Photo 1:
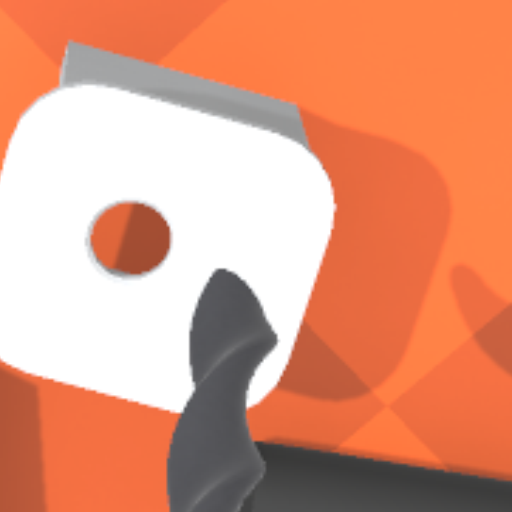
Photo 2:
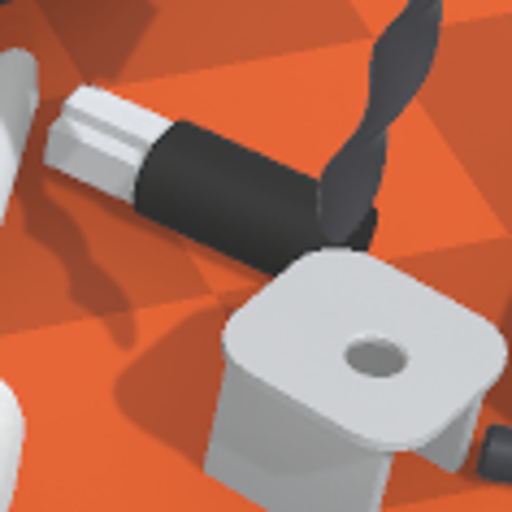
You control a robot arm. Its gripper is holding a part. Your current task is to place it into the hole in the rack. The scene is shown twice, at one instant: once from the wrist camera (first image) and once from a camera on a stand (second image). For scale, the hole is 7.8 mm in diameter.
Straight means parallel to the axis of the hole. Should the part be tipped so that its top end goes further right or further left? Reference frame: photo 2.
left
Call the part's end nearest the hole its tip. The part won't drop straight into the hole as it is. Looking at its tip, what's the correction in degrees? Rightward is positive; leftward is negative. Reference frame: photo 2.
+8°
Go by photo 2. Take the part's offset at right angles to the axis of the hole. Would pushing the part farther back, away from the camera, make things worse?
Yes
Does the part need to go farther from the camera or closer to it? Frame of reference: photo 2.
Closer to the camera, by 1 mm.
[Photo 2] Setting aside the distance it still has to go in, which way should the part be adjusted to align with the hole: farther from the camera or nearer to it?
Nearer
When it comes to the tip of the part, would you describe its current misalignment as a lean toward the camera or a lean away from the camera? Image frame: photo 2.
Toward
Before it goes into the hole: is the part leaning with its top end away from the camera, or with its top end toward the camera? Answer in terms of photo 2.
away
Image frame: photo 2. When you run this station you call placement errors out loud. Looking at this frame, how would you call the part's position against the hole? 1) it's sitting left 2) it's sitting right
1
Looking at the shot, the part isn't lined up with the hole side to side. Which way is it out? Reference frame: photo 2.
Left
